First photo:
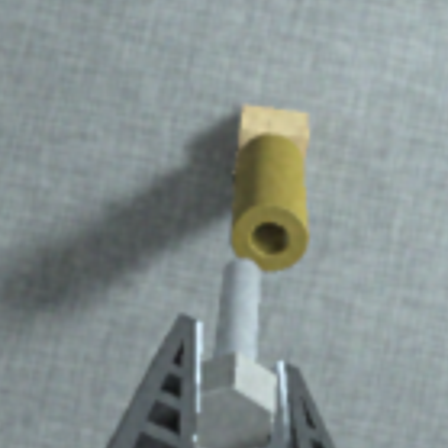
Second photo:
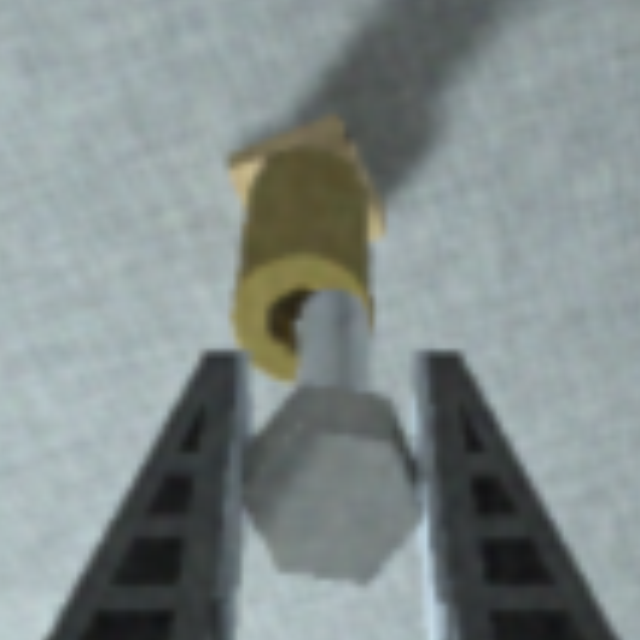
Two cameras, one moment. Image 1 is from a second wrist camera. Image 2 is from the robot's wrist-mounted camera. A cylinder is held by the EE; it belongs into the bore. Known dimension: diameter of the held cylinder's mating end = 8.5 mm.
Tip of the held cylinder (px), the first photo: (241,274)
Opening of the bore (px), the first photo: (269,239)
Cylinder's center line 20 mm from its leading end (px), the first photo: (236,332)
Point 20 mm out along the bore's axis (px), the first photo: (269,287)
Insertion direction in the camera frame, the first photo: [0.05, -0.38, 0.92]
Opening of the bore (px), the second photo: (302,320)
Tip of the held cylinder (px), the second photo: (334,321)
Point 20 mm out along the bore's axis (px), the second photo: (299,395)
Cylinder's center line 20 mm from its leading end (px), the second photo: (333,392)
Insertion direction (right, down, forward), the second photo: [0.00, -0.20, 0.98]
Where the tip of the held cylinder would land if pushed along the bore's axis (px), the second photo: (334,283)
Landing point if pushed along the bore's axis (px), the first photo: (243,248)
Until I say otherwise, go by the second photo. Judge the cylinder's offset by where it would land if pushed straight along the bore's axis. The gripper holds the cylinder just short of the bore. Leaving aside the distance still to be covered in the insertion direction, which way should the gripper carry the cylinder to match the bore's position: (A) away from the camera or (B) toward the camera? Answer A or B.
A
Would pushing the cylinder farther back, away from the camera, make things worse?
No
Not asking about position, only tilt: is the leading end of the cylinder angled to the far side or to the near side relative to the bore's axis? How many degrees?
Far side, 3.0 degrees
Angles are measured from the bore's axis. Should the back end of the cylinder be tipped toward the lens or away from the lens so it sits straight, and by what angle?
Away from the lens, 3.0°
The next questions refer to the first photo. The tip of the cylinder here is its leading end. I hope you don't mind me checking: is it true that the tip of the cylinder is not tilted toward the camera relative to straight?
No
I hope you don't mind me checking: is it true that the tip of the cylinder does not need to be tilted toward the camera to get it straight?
Yes
